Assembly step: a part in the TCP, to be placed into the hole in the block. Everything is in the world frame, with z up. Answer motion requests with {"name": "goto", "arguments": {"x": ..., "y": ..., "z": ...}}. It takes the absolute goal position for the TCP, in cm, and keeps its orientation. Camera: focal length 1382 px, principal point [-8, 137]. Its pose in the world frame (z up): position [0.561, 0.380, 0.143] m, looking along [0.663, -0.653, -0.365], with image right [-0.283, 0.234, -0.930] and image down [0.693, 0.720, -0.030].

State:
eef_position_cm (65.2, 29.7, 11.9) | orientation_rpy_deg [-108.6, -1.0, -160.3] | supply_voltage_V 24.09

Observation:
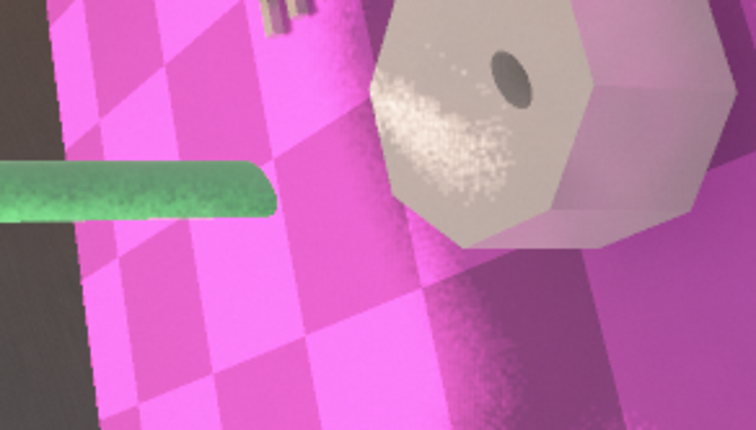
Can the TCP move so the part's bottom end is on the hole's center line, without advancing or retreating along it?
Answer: {"name": "goto", "arguments": {"x": 65.2, "y": 27.8, "z": 11.9}}

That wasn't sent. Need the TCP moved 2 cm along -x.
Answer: {"name": "goto", "arguments": {"x": 63.2, "y": 29.7, "z": 11.9}}
